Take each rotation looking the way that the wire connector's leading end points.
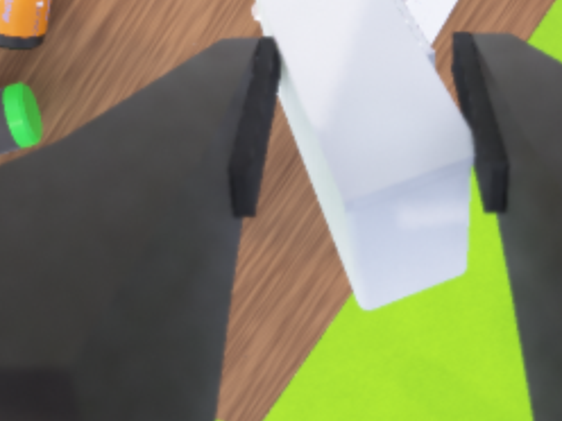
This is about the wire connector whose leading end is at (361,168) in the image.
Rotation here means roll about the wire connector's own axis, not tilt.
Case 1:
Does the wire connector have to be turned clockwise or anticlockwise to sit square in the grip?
Clockwise
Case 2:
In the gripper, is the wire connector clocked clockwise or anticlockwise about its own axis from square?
Anticlockwise
